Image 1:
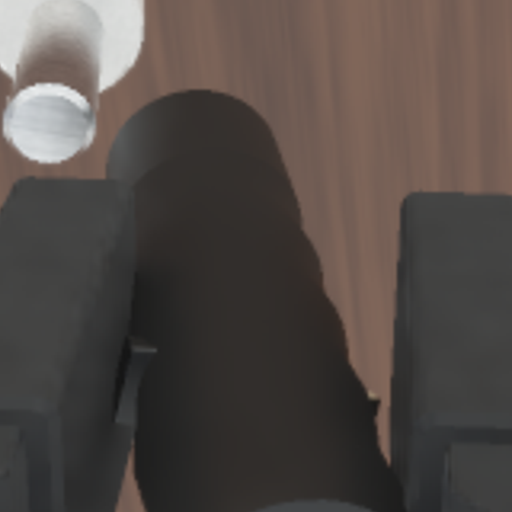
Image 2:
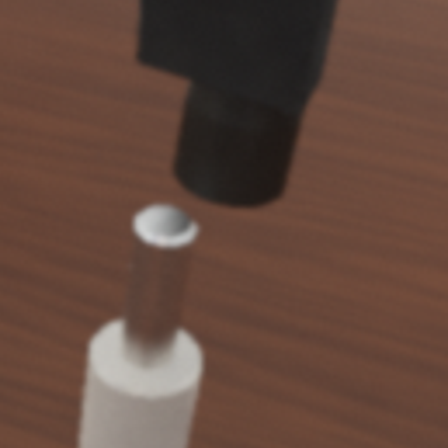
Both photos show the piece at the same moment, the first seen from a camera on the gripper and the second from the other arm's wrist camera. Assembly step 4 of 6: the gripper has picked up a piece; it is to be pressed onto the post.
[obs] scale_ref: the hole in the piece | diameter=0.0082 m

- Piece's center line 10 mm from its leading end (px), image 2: (243,108)
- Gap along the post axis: 0.7 mm
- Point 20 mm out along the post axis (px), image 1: (27,253)
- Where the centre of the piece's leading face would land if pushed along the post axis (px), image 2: (228,181)

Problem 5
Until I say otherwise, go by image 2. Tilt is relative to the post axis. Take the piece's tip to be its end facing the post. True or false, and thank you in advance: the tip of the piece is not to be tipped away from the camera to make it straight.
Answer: False

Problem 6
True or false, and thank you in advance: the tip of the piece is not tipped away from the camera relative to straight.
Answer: True
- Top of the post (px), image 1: (48,128)
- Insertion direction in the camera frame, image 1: [-0.14, -0.34, 0.93]

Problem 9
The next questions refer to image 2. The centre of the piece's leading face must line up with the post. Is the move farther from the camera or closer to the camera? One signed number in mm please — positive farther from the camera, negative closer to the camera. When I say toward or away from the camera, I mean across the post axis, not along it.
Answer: -10.5

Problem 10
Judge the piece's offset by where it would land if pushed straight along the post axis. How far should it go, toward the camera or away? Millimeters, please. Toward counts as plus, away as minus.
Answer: +10.5 mm
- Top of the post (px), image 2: (165,221)
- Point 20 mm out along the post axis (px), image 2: (187,80)
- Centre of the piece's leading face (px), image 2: (228,177)
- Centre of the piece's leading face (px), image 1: (193,167)
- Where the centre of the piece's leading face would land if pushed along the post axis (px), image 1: (192,163)
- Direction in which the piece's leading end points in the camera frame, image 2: [-0.13, 0.76, 0.64]
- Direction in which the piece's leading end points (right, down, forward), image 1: [-0.21, -0.34, 0.92]

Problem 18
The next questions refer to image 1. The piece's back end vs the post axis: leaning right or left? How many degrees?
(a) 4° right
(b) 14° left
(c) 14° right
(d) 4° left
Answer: a

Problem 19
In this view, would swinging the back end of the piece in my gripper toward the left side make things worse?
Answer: No
